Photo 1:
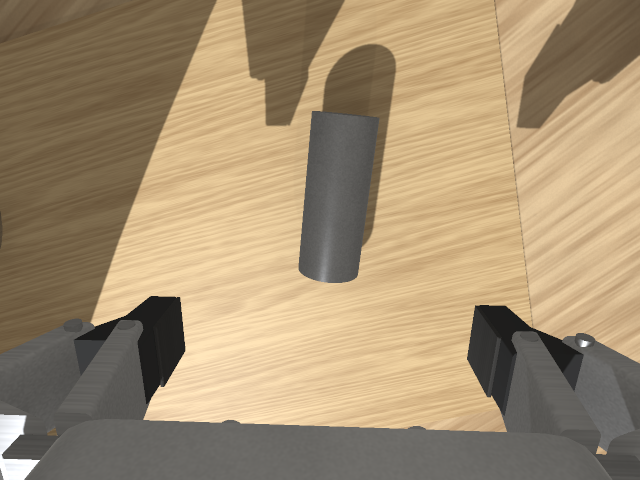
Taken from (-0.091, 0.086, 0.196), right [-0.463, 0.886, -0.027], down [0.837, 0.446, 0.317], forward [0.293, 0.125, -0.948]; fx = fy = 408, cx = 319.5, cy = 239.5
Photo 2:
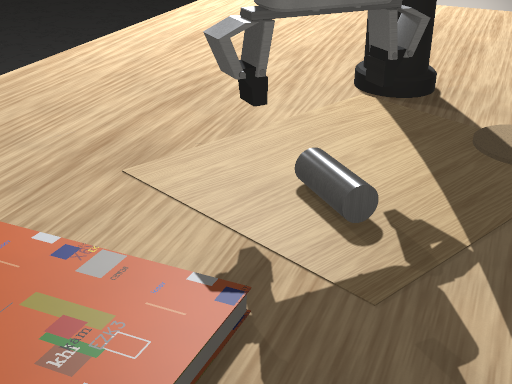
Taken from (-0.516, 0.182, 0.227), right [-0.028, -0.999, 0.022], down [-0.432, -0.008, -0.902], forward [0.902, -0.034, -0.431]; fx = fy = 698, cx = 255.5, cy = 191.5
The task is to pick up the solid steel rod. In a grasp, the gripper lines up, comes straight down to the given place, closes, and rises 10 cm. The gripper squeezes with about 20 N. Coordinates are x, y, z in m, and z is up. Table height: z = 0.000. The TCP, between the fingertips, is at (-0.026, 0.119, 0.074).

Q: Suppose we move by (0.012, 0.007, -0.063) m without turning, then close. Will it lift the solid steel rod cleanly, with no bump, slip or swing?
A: No.

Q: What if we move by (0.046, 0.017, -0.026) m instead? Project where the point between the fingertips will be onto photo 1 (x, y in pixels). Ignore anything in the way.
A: (312, 393)

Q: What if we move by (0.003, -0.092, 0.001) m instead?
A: (62, 212)

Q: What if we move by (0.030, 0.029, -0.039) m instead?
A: (352, 361)
